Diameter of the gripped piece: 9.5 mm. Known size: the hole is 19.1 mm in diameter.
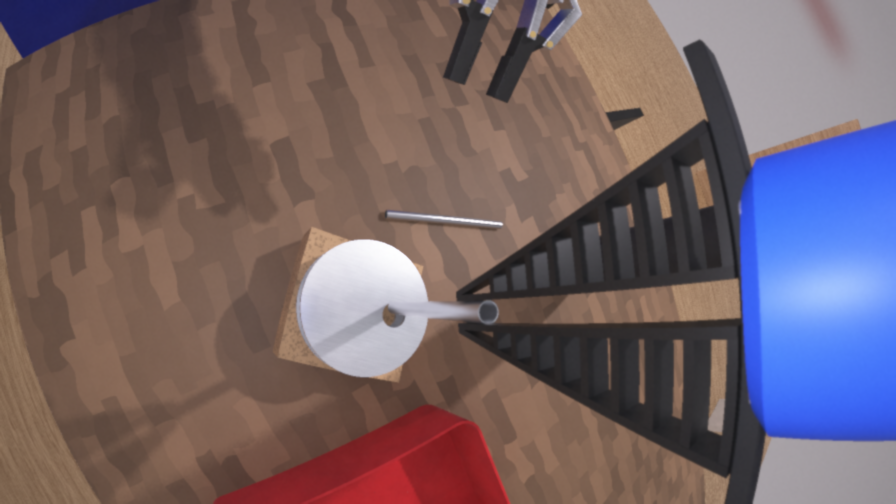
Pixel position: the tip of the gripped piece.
(393, 307)
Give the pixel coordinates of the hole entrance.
(394, 315)
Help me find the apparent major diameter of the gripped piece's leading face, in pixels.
13 px
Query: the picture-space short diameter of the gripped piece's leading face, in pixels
12 px
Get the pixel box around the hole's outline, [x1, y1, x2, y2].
[382, 302, 405, 327]
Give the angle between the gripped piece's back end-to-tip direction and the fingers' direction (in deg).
6 degrees
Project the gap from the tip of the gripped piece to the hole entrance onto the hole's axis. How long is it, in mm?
0.9 mm
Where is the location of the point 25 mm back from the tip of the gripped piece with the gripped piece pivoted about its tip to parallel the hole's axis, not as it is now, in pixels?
(409, 307)
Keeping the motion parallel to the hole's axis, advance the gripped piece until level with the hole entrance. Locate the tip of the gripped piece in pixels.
(393, 307)
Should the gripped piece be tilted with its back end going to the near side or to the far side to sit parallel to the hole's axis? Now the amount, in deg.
Far side, 9 degrees
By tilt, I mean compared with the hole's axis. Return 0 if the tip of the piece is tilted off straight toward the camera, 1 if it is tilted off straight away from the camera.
1
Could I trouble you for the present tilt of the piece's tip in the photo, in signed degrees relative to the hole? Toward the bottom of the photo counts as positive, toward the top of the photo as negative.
-2°
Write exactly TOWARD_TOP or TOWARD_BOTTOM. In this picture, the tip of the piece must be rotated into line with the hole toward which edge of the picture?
TOWARD_BOTTOM
